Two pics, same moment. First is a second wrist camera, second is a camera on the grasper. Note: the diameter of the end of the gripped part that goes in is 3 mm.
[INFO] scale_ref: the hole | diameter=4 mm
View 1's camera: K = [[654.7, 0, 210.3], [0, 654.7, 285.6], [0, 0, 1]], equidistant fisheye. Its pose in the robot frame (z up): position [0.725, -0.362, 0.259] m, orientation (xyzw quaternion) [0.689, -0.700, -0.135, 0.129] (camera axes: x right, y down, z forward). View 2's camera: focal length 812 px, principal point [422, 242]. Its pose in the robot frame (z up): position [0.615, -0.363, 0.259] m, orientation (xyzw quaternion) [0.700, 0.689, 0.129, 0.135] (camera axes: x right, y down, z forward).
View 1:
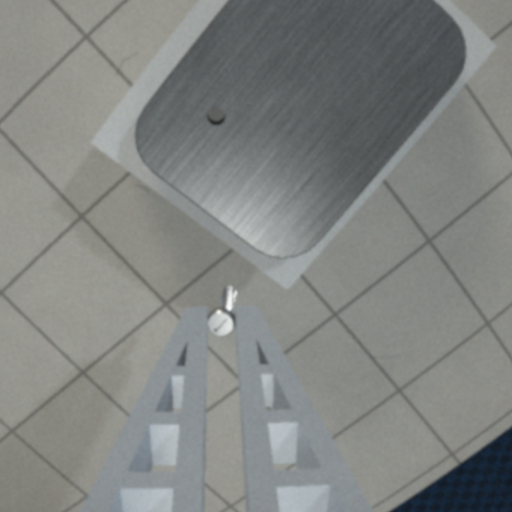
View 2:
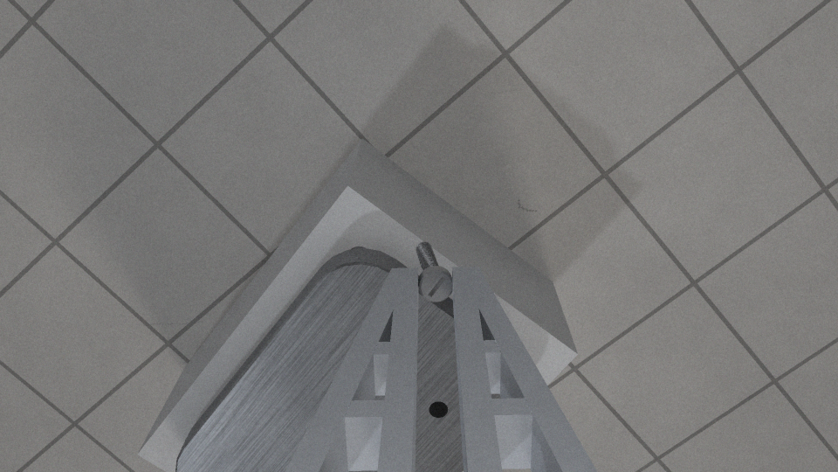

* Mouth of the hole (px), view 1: [216, 116]
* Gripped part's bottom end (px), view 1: [229, 291]
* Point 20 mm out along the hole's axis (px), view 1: [216, 128]
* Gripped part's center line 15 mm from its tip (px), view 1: [221, 319]
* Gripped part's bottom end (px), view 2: [423, 248]
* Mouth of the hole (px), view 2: [438, 409]
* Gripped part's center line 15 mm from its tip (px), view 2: [434, 281]
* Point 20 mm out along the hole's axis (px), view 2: [439, 470]
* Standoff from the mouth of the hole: 6.7 mm
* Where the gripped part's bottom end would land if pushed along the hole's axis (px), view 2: [424, 235]
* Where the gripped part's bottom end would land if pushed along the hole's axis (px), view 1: [228, 281]
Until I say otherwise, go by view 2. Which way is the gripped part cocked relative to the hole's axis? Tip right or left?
Left
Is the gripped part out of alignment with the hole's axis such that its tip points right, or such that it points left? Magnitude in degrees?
Left, 7°
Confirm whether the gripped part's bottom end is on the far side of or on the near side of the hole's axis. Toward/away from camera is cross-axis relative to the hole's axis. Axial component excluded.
Near side
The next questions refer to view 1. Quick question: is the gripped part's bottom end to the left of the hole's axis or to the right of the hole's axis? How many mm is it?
Right, 3.0 mm
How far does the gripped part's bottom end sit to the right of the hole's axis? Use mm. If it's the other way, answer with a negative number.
+3.0
